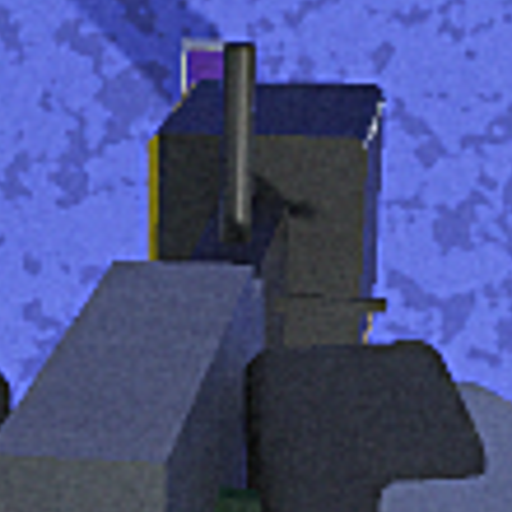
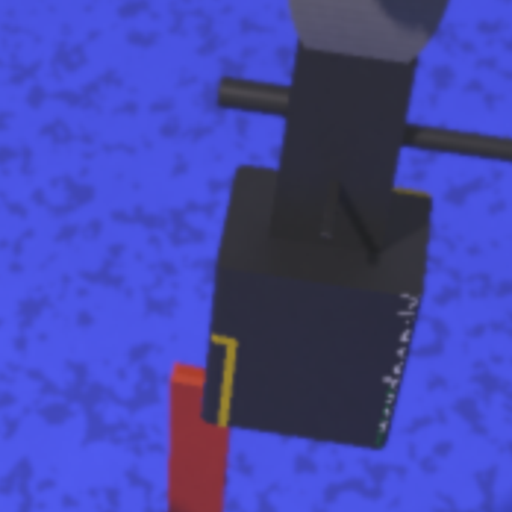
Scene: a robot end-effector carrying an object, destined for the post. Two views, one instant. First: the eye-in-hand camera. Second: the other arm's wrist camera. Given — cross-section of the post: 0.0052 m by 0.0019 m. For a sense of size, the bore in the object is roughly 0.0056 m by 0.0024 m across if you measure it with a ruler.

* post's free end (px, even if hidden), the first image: (264, 329)
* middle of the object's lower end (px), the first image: (282, 206)
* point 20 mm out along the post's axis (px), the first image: (290, 433)
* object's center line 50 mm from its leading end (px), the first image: (164, 474)
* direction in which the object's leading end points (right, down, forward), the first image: [0.20, -0.42, 0.89]
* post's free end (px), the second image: (202, 373)
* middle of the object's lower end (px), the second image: (300, 386)
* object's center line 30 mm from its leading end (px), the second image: (353, 74)
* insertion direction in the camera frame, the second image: [-0.02, 0.47, 0.88]
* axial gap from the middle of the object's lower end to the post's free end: 1.3 mm
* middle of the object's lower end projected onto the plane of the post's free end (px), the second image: (298, 395)
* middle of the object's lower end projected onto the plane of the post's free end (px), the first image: (280, 201)
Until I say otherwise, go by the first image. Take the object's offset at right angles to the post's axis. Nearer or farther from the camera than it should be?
nearer
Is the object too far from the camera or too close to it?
Too close to the camera, by 7.5 mm.
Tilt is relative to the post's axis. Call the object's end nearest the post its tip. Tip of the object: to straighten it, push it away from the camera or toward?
Toward
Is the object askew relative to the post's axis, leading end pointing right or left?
right
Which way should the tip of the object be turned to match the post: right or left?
Left
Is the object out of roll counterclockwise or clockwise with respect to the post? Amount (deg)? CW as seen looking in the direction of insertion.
counterclockwise, 2.7°
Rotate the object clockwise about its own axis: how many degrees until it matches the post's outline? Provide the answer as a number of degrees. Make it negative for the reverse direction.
2.7
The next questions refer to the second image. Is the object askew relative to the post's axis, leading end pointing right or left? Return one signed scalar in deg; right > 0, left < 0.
-1.2
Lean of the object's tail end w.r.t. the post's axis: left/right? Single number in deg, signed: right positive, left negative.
1.2
